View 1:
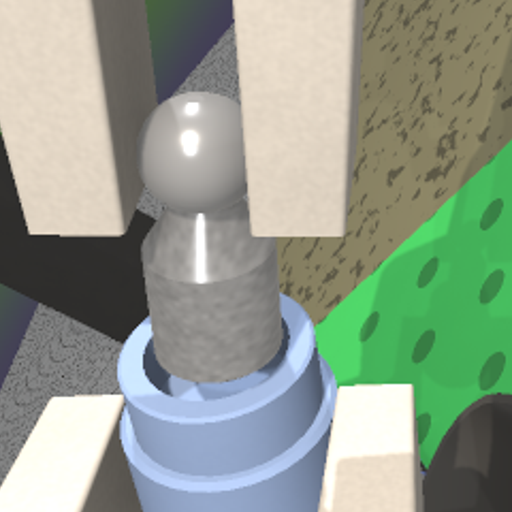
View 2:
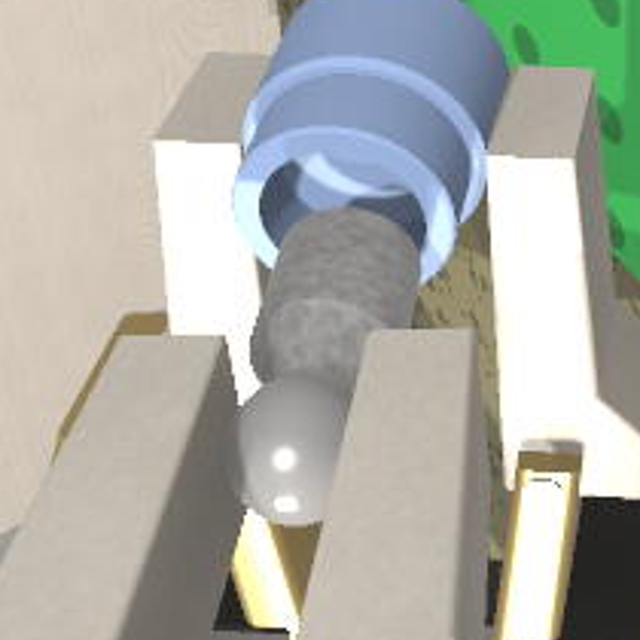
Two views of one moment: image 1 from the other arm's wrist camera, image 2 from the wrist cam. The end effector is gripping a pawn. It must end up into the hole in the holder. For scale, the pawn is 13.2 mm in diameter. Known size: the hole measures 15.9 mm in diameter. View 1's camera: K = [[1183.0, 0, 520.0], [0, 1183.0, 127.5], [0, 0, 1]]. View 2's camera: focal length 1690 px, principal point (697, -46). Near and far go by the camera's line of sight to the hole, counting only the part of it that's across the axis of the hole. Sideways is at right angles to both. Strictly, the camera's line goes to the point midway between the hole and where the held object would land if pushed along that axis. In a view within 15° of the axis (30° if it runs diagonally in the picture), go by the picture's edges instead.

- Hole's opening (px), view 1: (216, 347)
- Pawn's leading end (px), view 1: (219, 344)
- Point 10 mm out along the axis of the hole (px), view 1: (201, 277)
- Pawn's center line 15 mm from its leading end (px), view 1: (207, 228)
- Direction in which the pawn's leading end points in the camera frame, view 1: [-0.05, 0.87, 0.49]
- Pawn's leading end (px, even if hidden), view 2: (351, 261)
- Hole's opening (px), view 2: (342, 218)
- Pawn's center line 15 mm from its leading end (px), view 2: (321, 372)
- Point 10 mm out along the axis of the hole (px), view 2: (315, 293)
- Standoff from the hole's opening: 2.9 mm
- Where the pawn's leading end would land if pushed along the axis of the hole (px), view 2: (358, 240)
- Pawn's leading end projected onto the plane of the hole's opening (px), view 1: (224, 363)

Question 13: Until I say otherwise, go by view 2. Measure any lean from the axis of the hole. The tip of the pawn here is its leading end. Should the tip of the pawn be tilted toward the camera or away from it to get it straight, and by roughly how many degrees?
Toward the camera, 5.2°

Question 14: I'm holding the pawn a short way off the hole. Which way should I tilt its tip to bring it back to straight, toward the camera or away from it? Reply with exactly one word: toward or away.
toward

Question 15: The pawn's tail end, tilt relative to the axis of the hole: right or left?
Right
